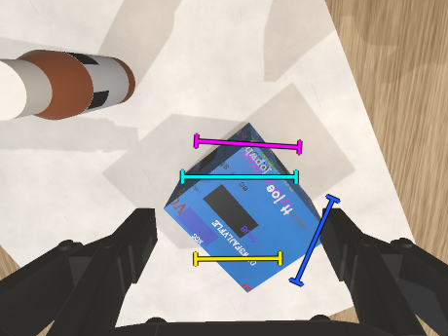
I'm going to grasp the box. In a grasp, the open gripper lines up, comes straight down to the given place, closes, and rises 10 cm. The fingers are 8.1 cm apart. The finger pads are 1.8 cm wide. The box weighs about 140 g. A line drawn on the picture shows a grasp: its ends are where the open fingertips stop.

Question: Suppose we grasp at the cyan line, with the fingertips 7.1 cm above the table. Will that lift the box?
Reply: No
